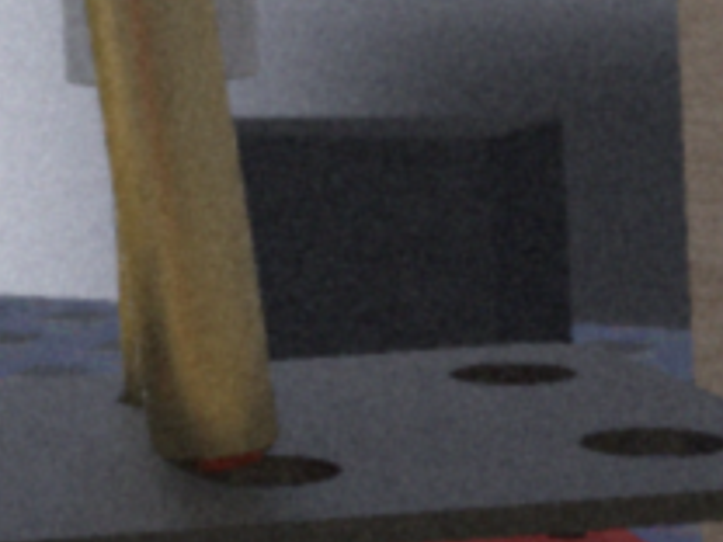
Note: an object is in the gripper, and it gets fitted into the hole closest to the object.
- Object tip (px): (218, 458)
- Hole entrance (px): (268, 470)
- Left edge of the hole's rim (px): (195, 472)
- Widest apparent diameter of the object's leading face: 94 px
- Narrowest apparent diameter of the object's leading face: 22 px
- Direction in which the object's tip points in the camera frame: [0.16, 0.99, 0.04]

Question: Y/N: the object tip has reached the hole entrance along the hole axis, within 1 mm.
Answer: Yes
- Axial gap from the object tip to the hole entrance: 0.6 mm
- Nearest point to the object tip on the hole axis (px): (268, 464)
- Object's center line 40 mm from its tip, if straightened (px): (197, 62)
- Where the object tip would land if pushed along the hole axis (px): (218, 464)

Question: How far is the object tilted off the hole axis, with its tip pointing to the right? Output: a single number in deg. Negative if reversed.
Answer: 5

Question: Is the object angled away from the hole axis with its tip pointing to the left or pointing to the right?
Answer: Right

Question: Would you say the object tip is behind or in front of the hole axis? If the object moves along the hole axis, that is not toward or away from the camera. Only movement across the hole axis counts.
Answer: Behind
